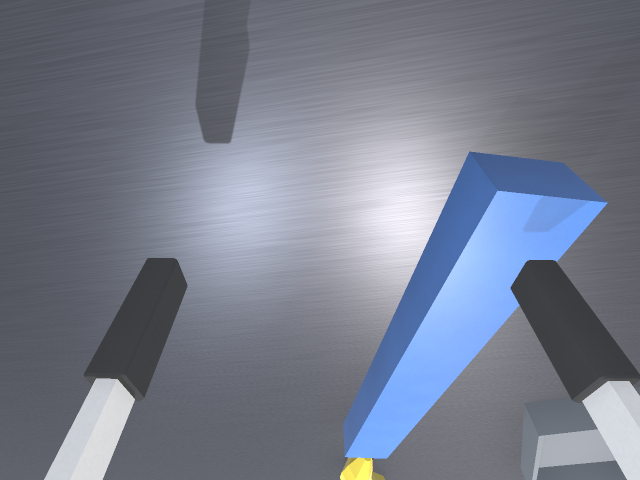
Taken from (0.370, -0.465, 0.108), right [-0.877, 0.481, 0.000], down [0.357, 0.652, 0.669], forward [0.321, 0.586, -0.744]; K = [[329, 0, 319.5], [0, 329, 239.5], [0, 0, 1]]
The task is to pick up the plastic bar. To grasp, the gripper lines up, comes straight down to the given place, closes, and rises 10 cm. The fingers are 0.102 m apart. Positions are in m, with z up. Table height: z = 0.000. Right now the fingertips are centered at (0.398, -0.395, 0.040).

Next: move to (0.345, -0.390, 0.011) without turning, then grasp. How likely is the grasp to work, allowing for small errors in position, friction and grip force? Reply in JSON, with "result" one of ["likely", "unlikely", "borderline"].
{"result": "borderline"}

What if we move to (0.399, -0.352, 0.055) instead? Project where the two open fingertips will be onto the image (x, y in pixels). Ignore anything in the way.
(256, 380) and (548, 381)

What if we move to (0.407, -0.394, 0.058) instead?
(139, 336) and (509, 338)
